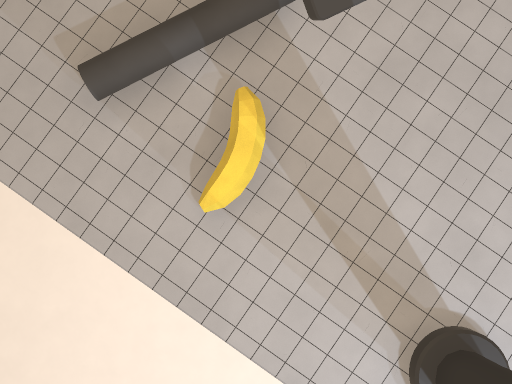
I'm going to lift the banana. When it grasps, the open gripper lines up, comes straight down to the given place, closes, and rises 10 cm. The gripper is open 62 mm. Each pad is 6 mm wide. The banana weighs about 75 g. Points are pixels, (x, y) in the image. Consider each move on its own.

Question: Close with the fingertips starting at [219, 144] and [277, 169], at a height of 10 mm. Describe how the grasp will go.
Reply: It's held firmly, and lifts cleanly.

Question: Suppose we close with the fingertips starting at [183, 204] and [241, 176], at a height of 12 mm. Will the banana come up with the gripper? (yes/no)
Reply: no

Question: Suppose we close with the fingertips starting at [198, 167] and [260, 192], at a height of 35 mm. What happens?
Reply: The fingers miss it, and close on air.

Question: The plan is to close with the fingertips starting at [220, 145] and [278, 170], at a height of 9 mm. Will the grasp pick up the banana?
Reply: Yes

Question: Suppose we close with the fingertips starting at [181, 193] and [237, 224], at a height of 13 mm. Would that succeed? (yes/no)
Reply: no

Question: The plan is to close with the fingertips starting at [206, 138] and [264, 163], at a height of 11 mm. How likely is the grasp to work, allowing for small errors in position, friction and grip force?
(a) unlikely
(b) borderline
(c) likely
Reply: c
